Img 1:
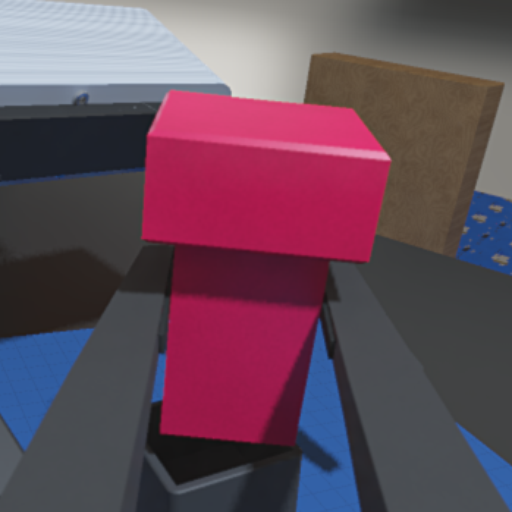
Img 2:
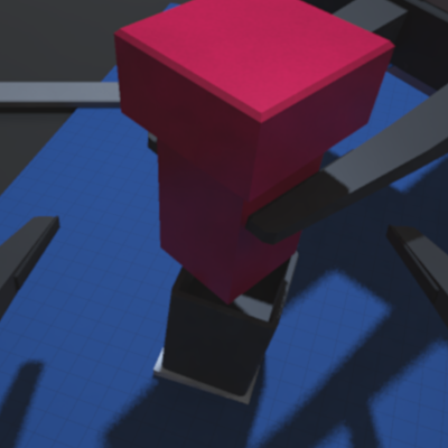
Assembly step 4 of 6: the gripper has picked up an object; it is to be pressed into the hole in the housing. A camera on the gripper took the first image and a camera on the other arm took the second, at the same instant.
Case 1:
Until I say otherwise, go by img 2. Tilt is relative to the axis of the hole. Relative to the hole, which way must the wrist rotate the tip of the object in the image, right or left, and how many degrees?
Left, 5 degrees
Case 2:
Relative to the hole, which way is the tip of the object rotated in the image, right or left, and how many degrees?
Right, 5 degrees
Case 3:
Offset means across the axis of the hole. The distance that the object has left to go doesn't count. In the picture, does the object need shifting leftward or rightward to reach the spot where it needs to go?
It needs shifting rightward.
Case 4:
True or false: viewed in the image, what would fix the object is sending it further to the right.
True
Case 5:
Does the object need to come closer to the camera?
Yes.
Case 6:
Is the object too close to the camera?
No.
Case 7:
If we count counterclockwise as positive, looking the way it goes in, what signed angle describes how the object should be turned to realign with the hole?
28°
